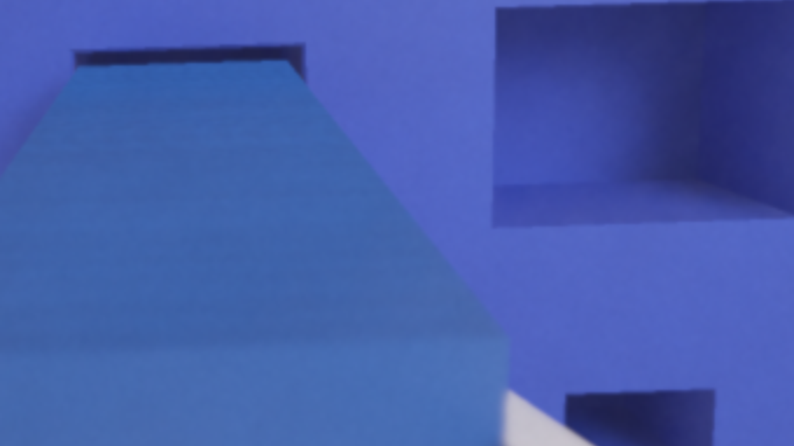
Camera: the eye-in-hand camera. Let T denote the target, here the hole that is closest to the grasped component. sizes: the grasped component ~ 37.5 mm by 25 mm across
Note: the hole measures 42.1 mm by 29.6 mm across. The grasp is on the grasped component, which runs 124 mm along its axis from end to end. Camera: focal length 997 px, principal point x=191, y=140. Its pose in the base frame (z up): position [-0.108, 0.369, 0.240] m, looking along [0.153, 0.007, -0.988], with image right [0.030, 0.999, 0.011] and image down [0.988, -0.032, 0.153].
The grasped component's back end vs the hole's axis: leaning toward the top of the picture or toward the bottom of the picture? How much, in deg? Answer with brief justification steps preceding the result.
Tip at x=184, y=131
50 mm back along its center line: x=187, y=207
If it were straight, that would be at x=186, y=185
The difference has a component of 21.4 px toward the bottom of the picture
At about 7.35 px/mm, that's 21.4 / 7.35 = 2.9 mm
Its back end leans asin(2.9 / 50) = 3° that way, so its tip points toward the top of the picture
=> Down, 3°
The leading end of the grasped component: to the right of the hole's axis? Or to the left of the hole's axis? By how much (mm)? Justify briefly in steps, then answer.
Tip at x=184, y=131, hole at x=190, y=129
Gap along the axis ≈ 2.4 mm
Pushed straight in, it lands at x=184, y=129
Its miss has a component of 5.7 px left
Scale that way ≈ 5.41 px/mm
Offset = 5.7 / 5.41 = 1.1 mm
=> Left, 1.1 mm
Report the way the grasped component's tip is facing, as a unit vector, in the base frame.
[-0.06, 0.00, -1.00]
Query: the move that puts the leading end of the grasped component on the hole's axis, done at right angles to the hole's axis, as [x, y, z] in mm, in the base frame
[-0.1, 1.1, 0.0]
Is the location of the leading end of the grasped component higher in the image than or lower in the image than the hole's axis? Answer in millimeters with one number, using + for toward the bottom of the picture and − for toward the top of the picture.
0.1
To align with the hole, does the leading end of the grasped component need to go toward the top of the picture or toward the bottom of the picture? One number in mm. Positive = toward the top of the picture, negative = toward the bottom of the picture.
0.1
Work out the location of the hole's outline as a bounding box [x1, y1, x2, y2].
[72, 45, 305, 210]
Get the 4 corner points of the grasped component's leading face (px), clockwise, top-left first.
x=78, y=66, x=286, y=60, x=287, y=194, x=85, y=200
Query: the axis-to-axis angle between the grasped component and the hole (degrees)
3°
